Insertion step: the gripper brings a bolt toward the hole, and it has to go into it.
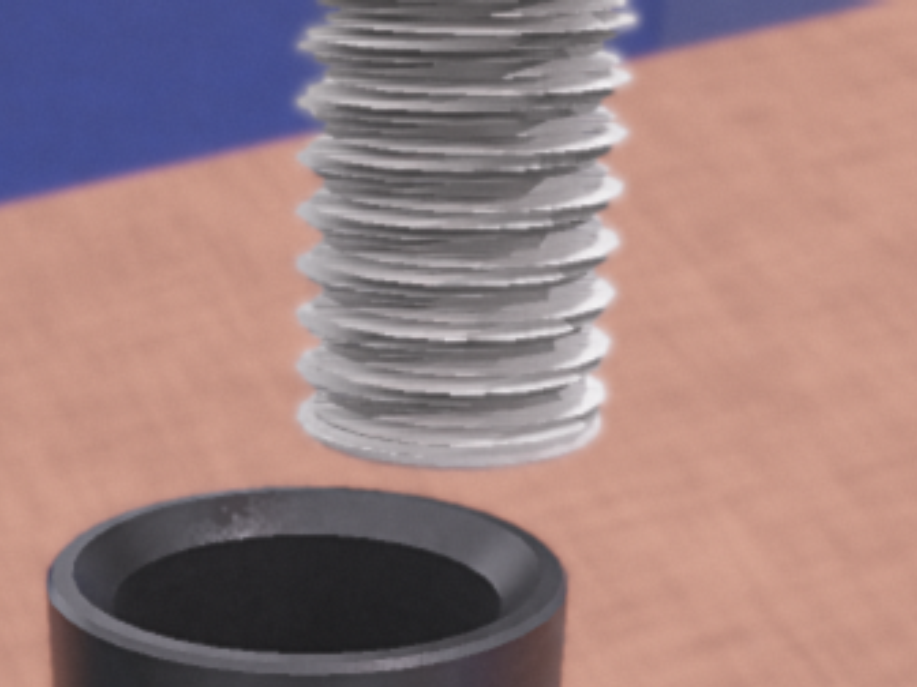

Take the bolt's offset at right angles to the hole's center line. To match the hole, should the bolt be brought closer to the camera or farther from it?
Closer
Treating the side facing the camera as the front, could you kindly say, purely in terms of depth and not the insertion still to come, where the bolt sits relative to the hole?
Behind it
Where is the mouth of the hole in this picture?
[306, 563]
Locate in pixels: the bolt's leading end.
[448, 428]
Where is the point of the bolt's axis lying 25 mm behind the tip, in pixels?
[465, 9]
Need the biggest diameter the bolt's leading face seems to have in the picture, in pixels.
282 px
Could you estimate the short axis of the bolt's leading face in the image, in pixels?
80 px
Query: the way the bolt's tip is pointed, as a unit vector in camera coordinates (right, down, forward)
[0.00, 0.89, 0.46]
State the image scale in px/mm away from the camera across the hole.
6.6
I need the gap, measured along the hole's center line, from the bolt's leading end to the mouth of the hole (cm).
0.01 cm
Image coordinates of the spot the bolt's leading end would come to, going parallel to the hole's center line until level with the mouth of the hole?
[448, 431]
